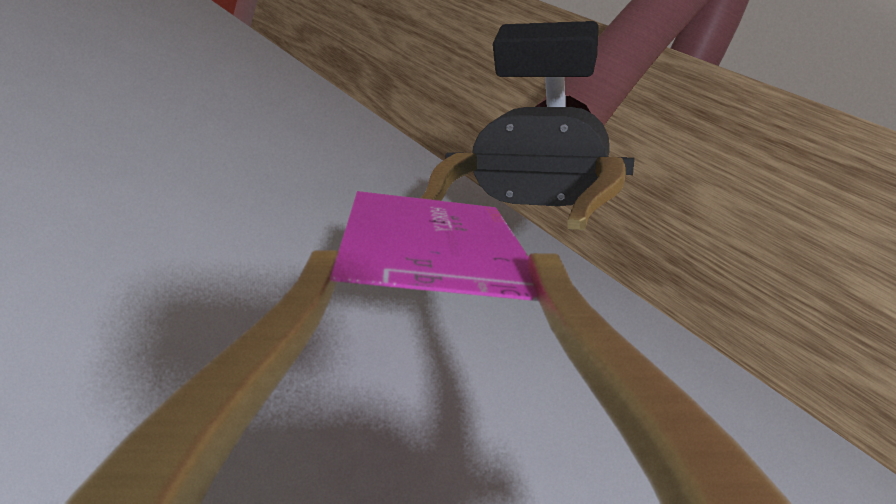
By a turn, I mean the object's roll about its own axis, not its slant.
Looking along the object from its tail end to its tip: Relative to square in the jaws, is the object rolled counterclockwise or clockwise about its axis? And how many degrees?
clockwise, 7 degrees

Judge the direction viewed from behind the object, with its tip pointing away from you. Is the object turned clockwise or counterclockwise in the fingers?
clockwise
